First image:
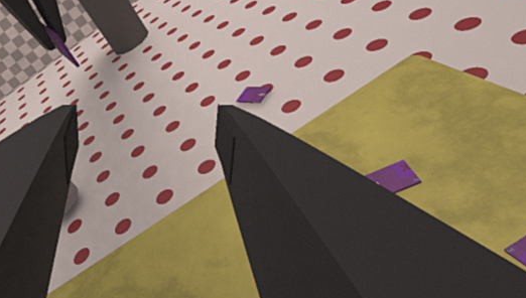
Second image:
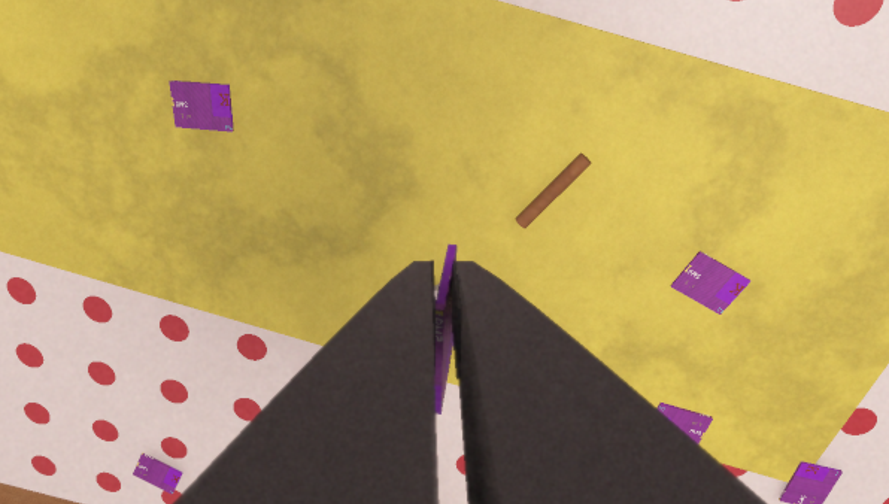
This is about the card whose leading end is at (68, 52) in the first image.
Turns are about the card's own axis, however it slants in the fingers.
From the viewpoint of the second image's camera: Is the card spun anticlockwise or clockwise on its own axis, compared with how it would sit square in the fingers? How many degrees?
Clockwise, 9°
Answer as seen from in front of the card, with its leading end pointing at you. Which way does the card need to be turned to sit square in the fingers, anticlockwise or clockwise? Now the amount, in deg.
Clockwise, 9°
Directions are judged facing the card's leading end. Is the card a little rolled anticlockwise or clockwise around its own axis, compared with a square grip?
Anticlockwise
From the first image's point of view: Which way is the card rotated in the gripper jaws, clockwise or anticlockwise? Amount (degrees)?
Anticlockwise, 9°
